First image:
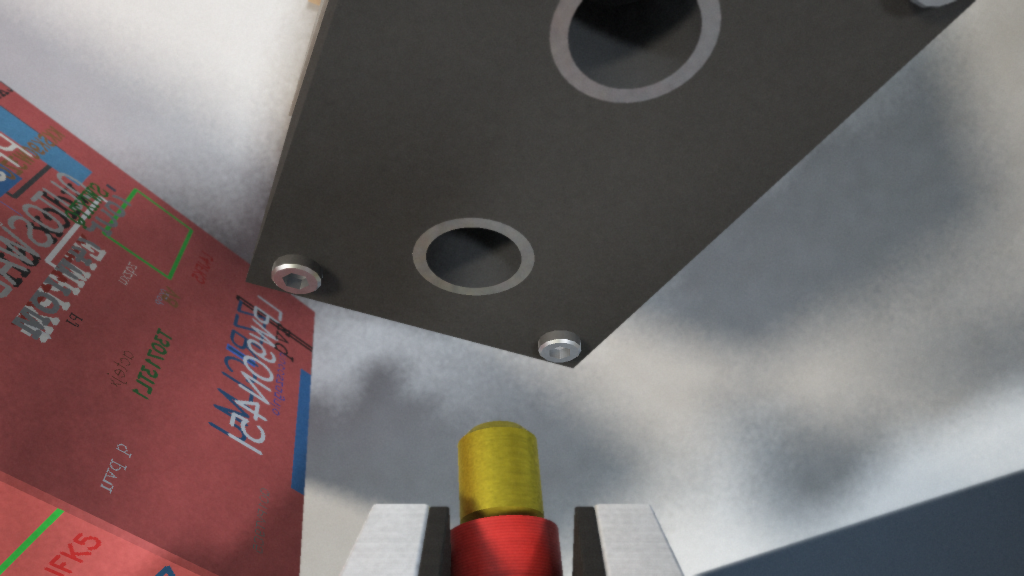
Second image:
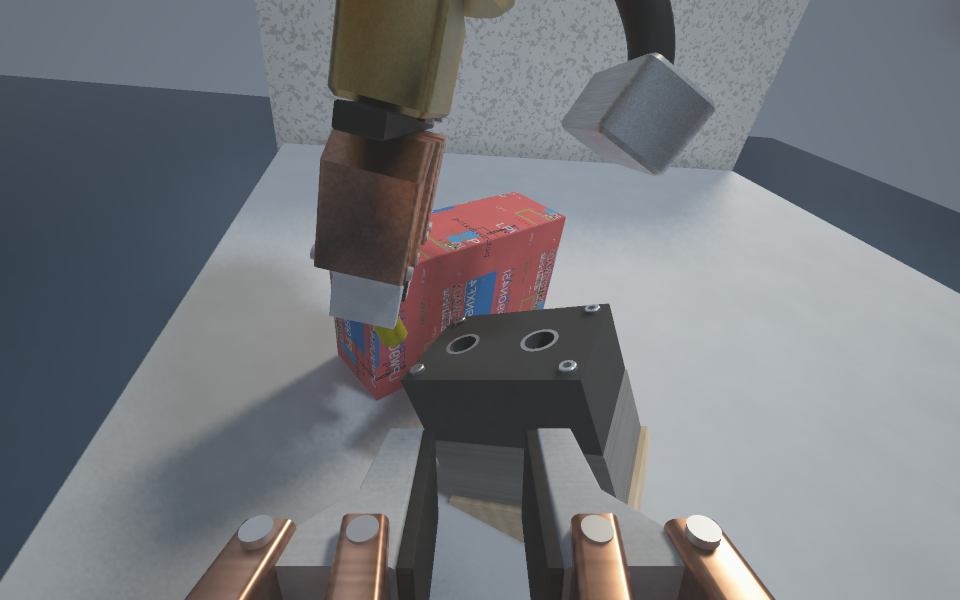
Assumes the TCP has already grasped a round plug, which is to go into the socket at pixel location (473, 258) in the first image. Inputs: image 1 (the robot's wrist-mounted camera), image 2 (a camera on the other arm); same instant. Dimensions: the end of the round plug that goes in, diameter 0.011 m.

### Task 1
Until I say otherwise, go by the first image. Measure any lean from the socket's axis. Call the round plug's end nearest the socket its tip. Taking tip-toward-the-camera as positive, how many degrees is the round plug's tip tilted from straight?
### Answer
2 degrees
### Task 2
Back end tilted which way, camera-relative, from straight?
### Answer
Away from the camera.
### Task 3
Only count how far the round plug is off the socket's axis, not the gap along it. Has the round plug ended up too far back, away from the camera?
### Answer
Yes
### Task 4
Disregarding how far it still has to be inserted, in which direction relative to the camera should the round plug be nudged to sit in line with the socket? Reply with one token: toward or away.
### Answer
toward
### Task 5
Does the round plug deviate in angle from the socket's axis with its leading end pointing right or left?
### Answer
left
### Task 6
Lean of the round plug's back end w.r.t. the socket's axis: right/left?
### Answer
right
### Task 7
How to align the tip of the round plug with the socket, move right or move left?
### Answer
left
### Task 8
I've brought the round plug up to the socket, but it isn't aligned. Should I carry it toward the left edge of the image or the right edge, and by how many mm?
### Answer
The left edge, 4 mm
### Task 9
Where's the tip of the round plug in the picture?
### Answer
(496, 432)
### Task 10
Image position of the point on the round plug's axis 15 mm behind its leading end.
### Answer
(503, 541)
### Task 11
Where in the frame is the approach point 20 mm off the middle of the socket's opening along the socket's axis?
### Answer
(467, 405)
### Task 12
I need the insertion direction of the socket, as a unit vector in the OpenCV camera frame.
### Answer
[0.00, -0.80, 0.60]
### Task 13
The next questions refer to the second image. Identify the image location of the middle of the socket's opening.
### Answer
(462, 343)
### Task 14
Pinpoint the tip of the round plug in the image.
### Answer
(396, 341)
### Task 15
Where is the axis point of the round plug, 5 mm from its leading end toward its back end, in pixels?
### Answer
(391, 331)
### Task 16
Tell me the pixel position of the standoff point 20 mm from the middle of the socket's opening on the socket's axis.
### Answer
(446, 302)
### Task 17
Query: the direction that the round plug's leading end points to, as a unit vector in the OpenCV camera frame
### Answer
[0.35, 0.83, 0.43]
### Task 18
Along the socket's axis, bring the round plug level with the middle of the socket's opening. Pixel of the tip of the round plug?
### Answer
(407, 363)
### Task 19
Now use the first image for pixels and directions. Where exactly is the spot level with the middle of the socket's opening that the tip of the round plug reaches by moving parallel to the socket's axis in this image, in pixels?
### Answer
(497, 363)
